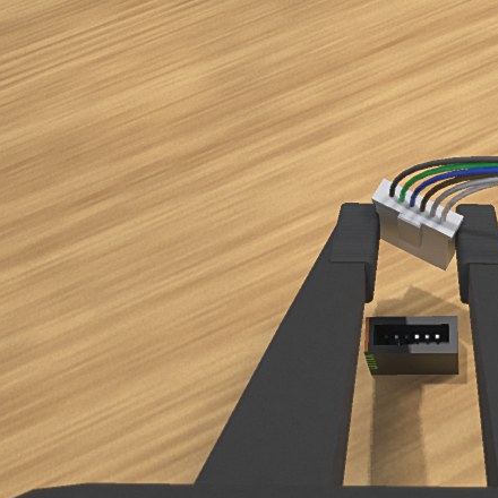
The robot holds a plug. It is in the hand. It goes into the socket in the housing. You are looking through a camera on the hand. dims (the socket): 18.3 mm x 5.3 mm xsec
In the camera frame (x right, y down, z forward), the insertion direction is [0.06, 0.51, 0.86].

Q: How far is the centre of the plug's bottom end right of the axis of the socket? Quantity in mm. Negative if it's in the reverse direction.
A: +4.3

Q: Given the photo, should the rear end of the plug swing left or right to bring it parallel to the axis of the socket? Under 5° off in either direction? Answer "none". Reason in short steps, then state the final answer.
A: Lower end at (416, 246)
20 mm back along its center line: (417, 212)
If it were straight, that would be at (411, 203)
The difference has a component of 4.1 px right
At about 4.56 px/mm, that's 4.1 / 4.56 = 0.9 mm
Its rear end leans asin(0.9 / 20) = 3° that way, so its lower end points left
So: none

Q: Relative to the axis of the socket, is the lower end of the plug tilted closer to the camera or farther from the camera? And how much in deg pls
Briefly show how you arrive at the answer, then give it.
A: Lower end at (416, 246)
20 mm back along its center line: (417, 212)
If it were straight, that would be at (411, 203)
The difference has a component of 8.9 px closer to the camera
At about 3.9 px/mm, that's 8.9 / 3.9 = 2.3 mm
Its rear end leans asin(2.3 / 20) = 7° that way, so its lower end points farther from the camera
So: farther, 7°

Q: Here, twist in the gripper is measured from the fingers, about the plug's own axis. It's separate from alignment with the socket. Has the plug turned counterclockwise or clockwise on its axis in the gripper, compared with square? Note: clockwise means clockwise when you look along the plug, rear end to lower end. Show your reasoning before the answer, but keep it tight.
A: Across its lower end, its midline runs from (384, 230) to (450, 262)
Square in the fingers, that would run from (379, 246) to (454, 246)
So it's rolled about 27° clockwise
So: clockwise

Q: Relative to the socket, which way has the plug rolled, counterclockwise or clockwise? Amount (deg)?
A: clockwise, 27°

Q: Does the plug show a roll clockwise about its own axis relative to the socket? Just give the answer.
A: yes

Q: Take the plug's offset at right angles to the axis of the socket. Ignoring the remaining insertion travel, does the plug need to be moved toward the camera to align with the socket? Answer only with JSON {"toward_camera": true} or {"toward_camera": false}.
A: {"toward_camera": true}

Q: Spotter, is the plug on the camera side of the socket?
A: No

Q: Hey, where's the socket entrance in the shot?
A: (411, 334)

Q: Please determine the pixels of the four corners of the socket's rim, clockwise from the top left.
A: (374, 324), (449, 323), (449, 344), (373, 345)

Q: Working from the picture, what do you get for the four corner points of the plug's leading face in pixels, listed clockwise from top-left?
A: (389, 222), (454, 254), (445, 271), (379, 238)

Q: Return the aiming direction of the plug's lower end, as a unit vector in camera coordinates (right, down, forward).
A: [0.00, 0.41, 0.91]

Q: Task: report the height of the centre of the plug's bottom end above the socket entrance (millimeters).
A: 10.8 mm

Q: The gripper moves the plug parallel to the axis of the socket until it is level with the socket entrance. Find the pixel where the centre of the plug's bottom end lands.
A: (419, 266)

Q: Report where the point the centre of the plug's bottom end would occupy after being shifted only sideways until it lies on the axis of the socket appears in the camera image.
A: (408, 316)
